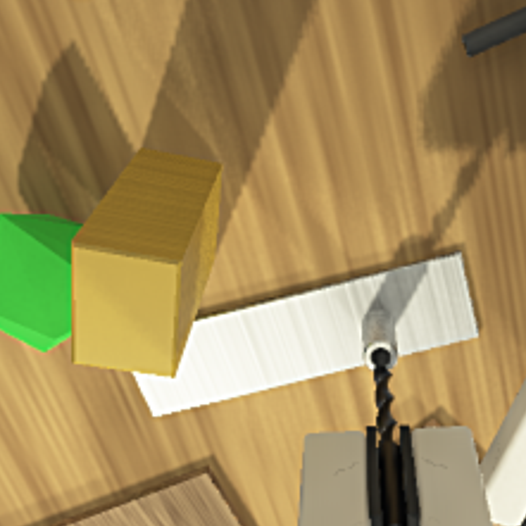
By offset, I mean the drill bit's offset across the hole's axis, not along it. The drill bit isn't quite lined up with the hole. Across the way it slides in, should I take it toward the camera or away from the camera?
toward
